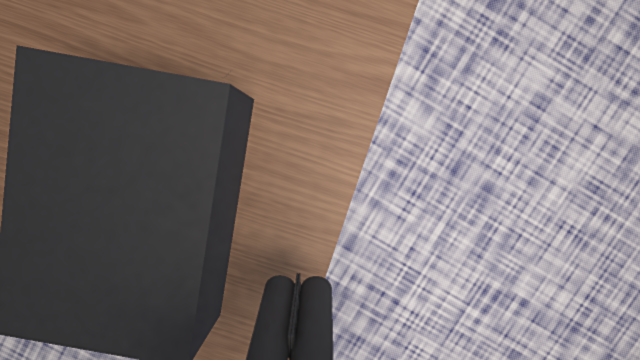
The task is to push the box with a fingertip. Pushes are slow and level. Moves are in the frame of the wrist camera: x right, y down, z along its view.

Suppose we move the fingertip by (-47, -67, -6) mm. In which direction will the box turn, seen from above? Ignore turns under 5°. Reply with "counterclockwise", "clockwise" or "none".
counterclockwise

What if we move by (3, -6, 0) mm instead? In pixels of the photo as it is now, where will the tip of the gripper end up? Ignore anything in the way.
(305, 273)
